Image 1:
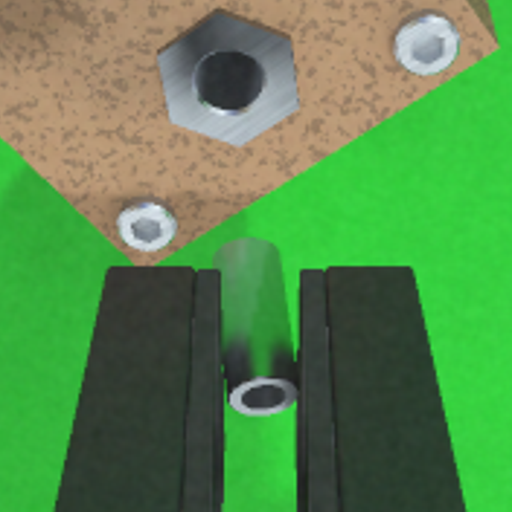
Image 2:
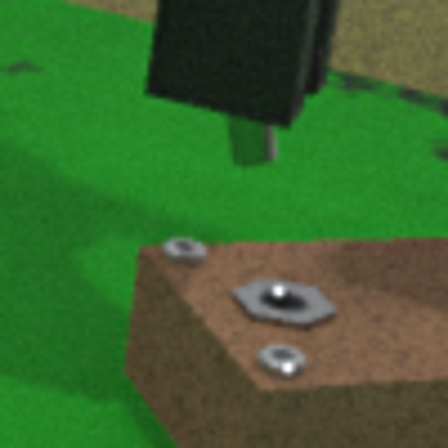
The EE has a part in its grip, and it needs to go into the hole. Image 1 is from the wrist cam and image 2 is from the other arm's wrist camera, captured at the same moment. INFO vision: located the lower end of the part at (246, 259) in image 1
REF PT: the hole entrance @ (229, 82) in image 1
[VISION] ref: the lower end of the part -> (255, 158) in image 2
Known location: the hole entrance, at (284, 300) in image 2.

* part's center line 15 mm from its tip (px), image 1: (262, 389)
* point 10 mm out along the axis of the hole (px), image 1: (227, 134)
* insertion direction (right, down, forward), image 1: [0.00, -0.69, 0.72]
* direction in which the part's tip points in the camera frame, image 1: [-0.11, -0.84, 0.53]
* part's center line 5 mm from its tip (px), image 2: (250, 126)
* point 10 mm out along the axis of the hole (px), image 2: (292, 236)
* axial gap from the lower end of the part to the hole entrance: 21.3 mm
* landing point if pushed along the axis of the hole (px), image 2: (237, 294)
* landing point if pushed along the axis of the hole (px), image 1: (247, 138)
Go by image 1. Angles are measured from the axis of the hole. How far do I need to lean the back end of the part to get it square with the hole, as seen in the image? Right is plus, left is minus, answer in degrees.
-6°
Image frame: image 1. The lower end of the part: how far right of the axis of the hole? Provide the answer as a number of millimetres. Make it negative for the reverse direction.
2.0
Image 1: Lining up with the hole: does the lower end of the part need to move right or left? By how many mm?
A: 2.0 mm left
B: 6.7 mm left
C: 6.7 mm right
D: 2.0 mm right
A
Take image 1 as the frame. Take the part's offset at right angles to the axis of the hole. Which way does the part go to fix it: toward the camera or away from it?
Toward the camera, 6.8 mm.
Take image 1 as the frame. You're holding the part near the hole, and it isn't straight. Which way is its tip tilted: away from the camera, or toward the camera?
toward
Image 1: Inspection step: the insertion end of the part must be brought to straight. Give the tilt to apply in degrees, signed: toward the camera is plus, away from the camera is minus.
-14°
